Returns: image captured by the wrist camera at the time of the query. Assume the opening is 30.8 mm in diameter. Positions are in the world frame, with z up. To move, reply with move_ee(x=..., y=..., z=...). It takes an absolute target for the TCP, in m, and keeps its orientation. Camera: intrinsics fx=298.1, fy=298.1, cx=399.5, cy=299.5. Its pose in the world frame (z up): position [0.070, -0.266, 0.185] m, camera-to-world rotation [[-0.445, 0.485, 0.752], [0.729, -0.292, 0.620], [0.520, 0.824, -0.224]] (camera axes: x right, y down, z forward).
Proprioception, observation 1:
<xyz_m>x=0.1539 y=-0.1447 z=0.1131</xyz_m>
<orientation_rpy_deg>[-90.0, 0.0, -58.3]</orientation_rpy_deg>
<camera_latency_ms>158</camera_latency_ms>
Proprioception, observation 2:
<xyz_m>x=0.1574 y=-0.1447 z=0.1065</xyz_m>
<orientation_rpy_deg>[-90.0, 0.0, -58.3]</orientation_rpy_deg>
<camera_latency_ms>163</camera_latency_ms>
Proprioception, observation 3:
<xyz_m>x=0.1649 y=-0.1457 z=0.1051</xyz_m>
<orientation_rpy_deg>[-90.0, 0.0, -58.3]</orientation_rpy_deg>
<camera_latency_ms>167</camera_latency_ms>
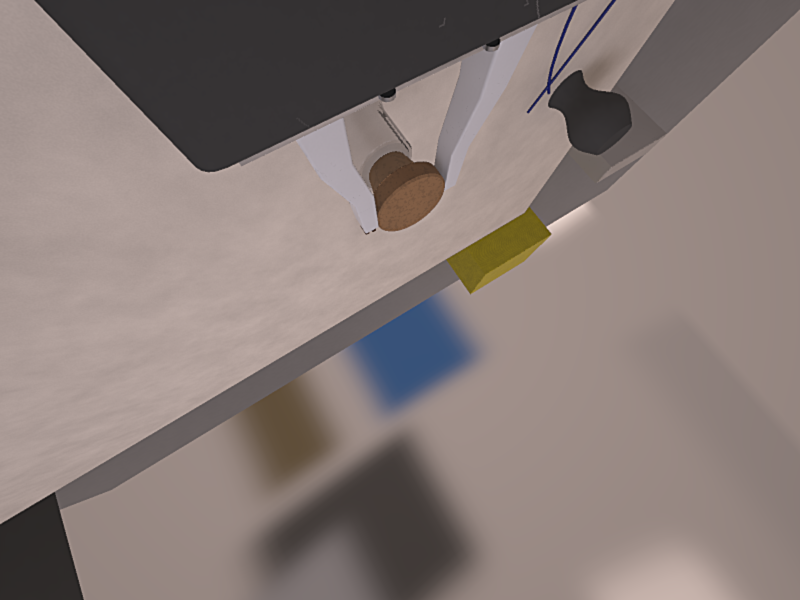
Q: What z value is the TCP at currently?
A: 0.1051

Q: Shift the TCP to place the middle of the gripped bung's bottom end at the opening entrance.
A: move_ee(x=0.1649, y=-0.1457, z=0.1032)

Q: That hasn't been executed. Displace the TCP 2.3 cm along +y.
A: move_ee(x=0.1649, y=-0.1227, z=0.1051)

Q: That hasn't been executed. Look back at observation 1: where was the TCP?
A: x=0.1539 y=-0.1447 z=0.1131
